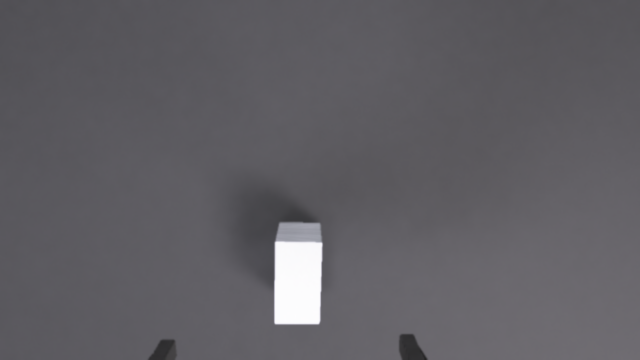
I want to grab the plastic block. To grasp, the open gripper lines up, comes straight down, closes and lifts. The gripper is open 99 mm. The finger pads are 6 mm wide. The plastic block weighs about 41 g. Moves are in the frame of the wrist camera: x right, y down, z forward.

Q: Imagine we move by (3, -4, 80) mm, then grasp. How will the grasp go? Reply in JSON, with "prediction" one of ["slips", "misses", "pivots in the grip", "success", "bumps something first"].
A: {"prediction": "success"}
